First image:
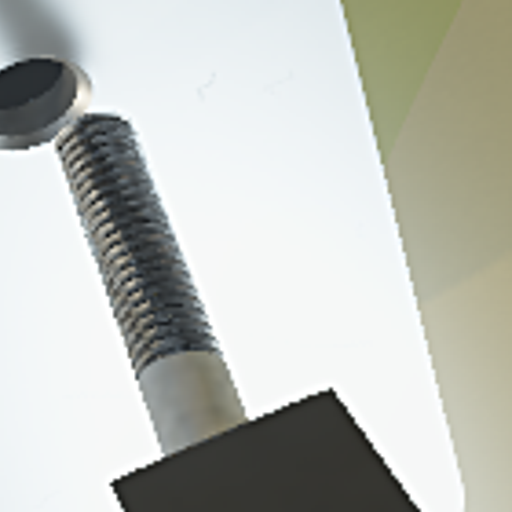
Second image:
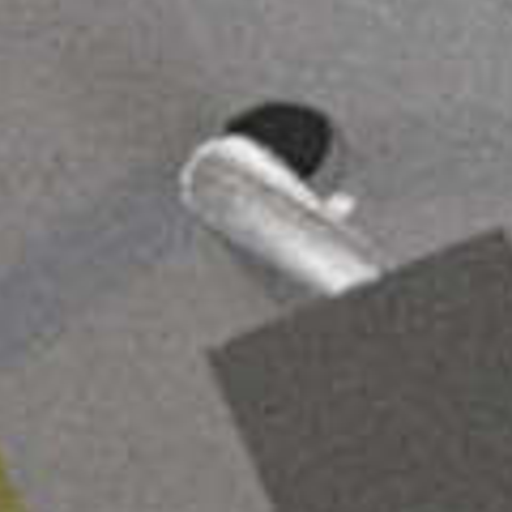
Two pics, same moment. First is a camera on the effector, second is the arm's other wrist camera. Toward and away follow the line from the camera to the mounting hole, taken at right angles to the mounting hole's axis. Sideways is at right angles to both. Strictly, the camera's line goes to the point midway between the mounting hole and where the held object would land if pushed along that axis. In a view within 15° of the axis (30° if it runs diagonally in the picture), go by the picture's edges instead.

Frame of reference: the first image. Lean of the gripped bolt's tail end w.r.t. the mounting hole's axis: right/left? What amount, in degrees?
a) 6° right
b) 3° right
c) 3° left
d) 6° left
d

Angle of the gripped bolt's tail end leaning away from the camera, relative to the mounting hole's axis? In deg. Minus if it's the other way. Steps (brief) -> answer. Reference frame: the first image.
Tip at (93,133)
10 mm back along its center line: (158,310)
If it were straight, that would be at (177,291)
The difference has a component of 13.5 px away from the camera
At about 13.32 px/mm, that's 13.5 / 13.32 = 1.0 mm
Its tail end leans asin(1.0 / 10) = 6° that way, so its tip points toward the camera
Answer: 6
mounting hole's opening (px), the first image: (28,105)
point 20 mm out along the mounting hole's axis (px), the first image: (199,443)
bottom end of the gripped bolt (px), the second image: (231,182)
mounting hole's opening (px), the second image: (283,168)
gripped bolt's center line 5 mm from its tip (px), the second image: (280,233)
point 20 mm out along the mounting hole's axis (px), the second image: (488,481)
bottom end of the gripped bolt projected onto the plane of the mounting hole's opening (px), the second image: (216,159)
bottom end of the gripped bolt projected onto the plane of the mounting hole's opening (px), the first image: (78,106)

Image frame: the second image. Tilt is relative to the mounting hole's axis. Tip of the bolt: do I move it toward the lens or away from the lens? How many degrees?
Toward the lens, 5°
